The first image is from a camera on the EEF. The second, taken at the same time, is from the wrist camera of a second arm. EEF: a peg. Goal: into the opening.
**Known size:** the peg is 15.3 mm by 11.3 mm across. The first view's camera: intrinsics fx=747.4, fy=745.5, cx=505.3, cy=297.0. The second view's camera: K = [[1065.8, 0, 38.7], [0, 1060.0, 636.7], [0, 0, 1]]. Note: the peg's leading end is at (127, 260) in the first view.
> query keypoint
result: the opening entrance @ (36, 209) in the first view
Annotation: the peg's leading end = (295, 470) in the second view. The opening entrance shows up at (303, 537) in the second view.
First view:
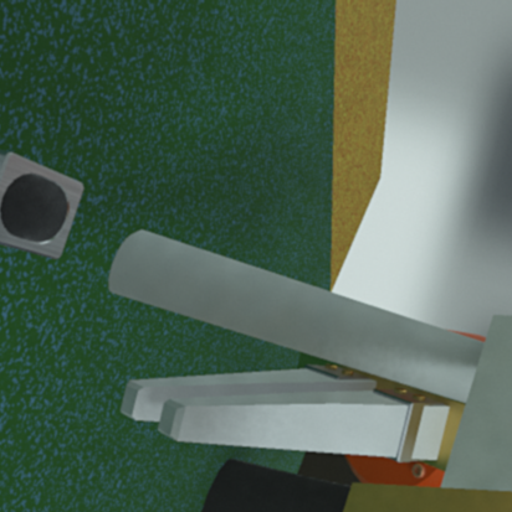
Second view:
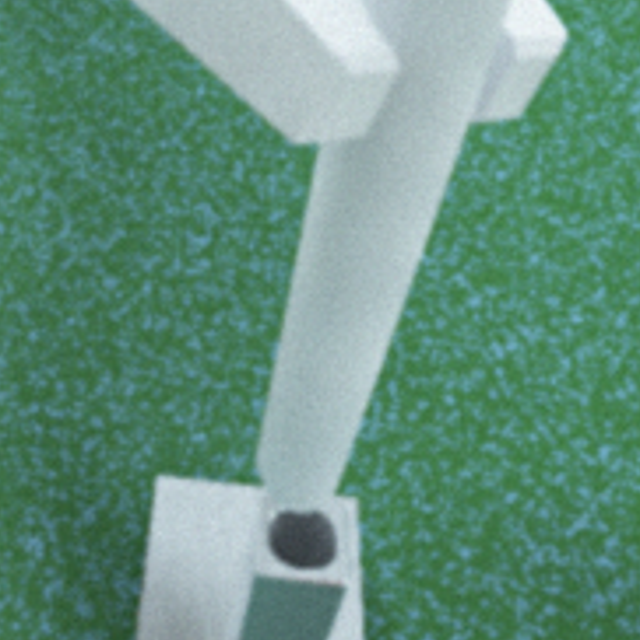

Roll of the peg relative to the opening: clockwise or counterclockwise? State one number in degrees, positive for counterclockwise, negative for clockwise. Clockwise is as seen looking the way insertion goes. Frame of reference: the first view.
21

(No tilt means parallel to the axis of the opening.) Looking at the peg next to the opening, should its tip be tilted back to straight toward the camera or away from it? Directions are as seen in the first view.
Its tip should be tilted back away from the camera.

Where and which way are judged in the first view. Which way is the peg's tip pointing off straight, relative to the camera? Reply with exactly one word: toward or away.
toward

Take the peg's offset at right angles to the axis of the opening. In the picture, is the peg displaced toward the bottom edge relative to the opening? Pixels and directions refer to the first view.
Yes

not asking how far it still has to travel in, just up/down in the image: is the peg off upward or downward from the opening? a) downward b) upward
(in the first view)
a

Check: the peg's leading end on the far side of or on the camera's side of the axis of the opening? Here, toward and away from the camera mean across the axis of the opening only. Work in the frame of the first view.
far side

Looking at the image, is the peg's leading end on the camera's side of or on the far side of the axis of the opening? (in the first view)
far side

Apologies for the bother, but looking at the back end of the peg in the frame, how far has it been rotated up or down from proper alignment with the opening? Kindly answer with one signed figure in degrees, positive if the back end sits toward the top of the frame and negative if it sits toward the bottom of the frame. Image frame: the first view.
-4°

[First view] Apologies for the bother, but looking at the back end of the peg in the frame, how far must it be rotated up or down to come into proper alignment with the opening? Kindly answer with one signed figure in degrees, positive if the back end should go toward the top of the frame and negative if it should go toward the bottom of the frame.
+4°

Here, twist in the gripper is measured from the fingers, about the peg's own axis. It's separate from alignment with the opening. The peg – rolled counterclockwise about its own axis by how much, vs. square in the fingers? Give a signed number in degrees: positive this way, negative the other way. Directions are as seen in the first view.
-11
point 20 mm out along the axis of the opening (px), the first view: (132, 233)
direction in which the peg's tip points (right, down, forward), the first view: [-0.93, -0.32, -0.17]
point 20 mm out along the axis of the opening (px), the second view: (328, 450)
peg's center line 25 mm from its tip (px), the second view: (321, 380)
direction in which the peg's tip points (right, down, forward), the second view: [0.09, 0.35, 0.93]
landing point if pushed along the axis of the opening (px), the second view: (274, 548)
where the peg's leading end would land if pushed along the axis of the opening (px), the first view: (43, 238)
